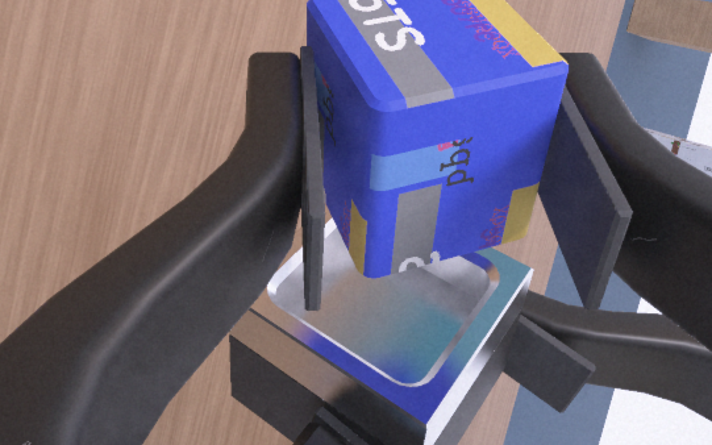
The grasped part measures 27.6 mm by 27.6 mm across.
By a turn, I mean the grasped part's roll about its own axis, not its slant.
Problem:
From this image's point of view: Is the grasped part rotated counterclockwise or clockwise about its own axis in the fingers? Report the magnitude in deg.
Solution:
17° counterclockwise
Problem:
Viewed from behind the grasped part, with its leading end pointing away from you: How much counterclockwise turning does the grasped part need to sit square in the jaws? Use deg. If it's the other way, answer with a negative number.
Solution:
-17
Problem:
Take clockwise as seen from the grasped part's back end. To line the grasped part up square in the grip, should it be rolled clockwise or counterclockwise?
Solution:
clockwise
